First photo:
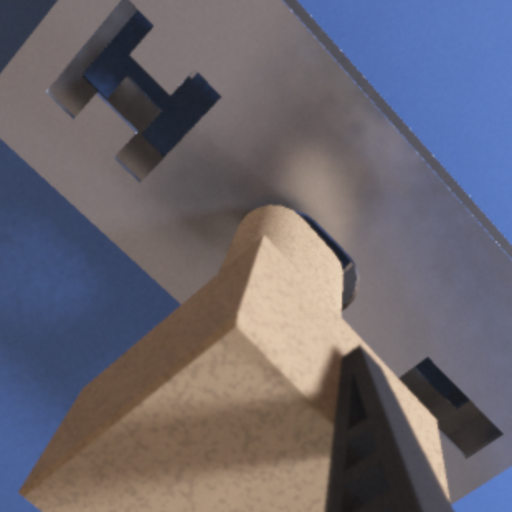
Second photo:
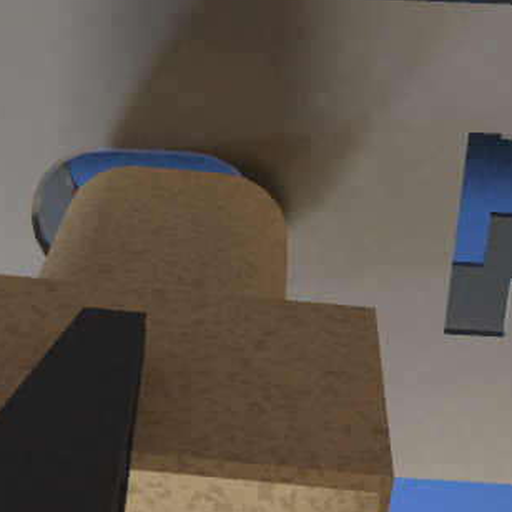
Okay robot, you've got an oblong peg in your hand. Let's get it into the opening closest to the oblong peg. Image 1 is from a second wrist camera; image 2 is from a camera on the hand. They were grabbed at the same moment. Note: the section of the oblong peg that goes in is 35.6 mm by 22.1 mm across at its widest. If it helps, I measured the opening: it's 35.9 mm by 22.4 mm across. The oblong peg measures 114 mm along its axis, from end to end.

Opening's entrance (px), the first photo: (303, 265)
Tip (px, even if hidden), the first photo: (289, 258)
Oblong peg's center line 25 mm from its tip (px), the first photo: (282, 292)
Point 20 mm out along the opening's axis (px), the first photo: (299, 292)
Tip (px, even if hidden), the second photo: (176, 233)
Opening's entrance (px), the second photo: (145, 221)
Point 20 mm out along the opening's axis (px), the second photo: (132, 268)
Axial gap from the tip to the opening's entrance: 4.4 mm
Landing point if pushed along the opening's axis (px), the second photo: (179, 223)
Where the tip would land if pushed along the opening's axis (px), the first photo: (291, 252)

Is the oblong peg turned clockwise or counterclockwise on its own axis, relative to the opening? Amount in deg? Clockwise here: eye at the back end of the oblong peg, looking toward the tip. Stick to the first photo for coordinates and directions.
Clockwise, 2.2°

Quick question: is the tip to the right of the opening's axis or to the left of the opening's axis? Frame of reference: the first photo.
Left

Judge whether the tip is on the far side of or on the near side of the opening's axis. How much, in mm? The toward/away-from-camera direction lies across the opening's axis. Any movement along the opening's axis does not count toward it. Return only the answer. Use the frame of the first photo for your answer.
Near side, 3.3 mm

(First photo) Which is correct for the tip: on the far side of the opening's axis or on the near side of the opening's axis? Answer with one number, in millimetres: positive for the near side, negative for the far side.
+3.3

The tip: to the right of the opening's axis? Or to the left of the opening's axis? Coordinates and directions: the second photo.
Right
